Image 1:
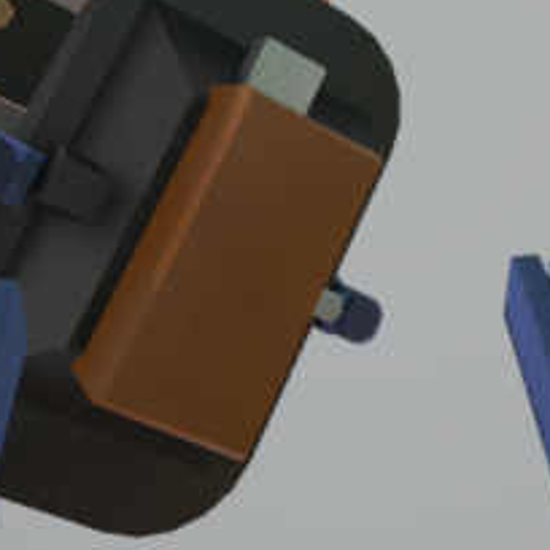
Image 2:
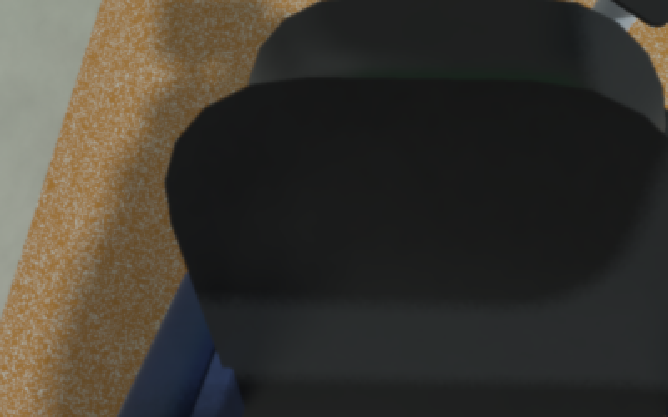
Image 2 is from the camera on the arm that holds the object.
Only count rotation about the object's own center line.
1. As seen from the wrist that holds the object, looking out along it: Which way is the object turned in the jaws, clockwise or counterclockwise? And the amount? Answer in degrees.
Counterclockwise, 2°
